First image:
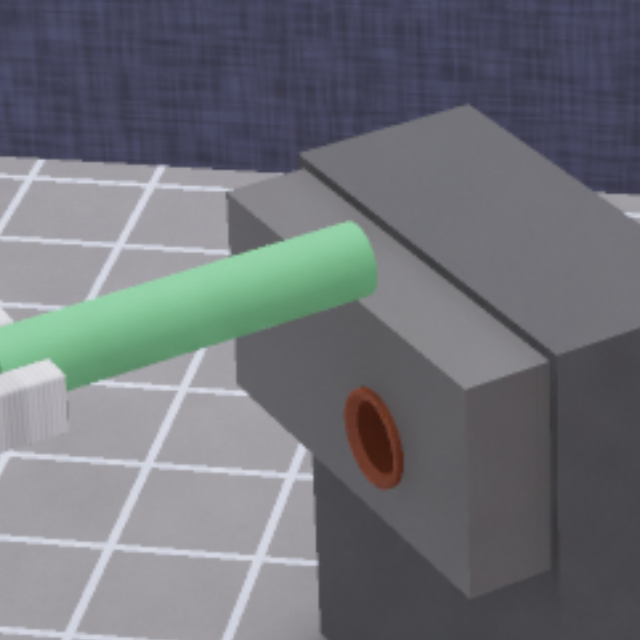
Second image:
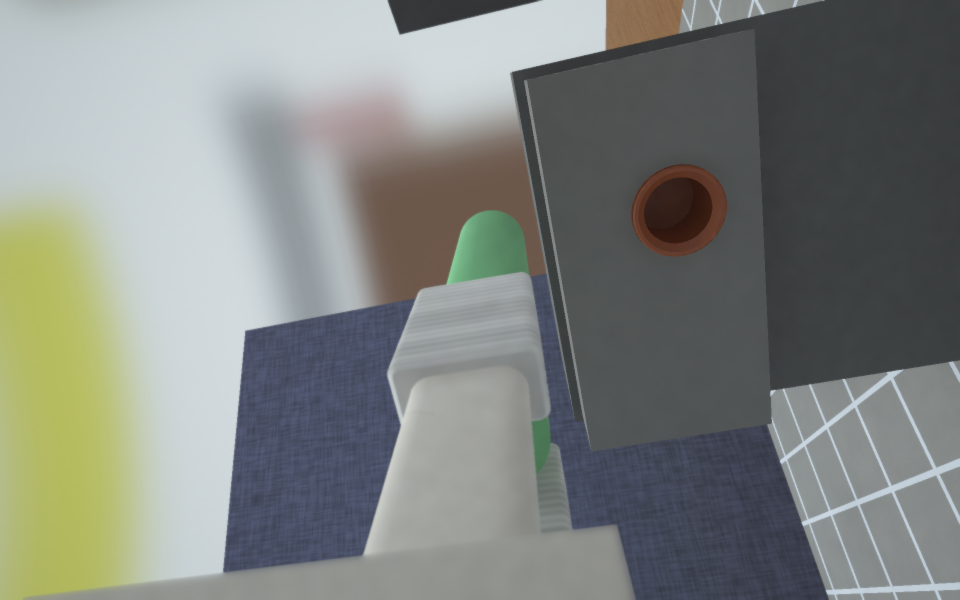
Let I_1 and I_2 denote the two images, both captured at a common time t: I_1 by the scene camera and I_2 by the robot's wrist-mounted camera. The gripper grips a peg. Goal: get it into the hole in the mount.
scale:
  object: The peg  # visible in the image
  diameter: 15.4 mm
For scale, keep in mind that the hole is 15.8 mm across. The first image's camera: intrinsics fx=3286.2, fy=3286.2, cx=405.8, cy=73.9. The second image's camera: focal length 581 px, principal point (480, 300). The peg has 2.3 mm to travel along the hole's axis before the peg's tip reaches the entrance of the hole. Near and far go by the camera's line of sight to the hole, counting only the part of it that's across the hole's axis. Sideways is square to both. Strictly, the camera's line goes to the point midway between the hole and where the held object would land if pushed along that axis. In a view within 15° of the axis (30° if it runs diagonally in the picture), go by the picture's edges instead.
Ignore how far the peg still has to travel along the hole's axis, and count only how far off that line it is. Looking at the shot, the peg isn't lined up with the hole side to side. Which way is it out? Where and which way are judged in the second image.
Left
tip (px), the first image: (357, 258)
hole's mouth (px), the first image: (369, 439)
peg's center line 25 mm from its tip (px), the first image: (247, 293)
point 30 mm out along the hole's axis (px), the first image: (240, 483)
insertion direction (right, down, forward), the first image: [0.86, -0.24, 0.45]
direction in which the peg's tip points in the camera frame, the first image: [0.86, -0.24, 0.45]
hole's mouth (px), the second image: (680, 212)
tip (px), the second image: (491, 242)
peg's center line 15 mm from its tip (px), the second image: (490, 261)
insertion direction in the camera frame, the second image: [0.04, -0.36, 0.93]
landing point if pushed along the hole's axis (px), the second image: (491, 240)
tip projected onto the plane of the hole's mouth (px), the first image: (368, 255)

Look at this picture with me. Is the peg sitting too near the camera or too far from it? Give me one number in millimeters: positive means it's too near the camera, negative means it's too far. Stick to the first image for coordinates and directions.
+27 mm

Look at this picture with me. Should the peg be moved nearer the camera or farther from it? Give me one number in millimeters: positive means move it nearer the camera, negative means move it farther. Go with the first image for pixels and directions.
-27 mm
